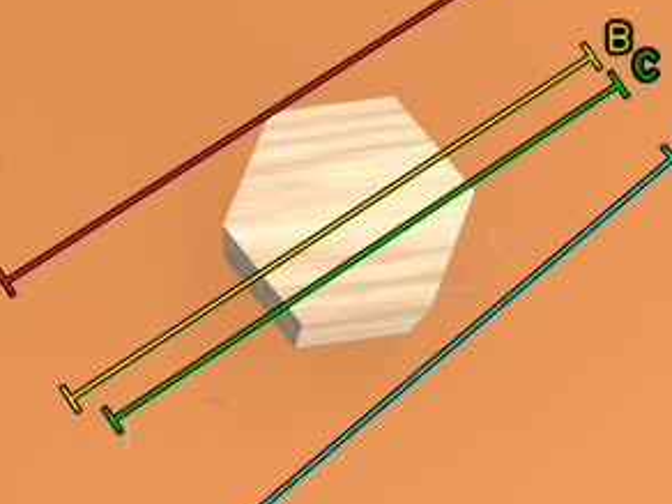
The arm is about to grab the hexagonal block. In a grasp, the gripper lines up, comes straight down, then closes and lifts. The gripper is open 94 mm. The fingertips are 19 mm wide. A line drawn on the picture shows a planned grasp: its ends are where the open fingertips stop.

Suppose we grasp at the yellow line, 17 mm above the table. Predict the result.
It's held firmly, and lifts cleanly.
